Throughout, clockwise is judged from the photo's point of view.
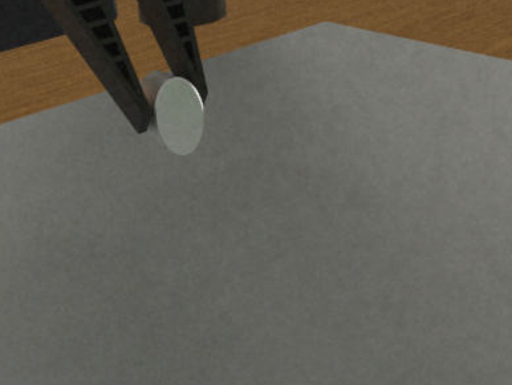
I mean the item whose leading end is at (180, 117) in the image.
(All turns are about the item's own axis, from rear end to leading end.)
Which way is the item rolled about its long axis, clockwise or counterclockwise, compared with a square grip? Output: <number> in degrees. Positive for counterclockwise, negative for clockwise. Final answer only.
-8
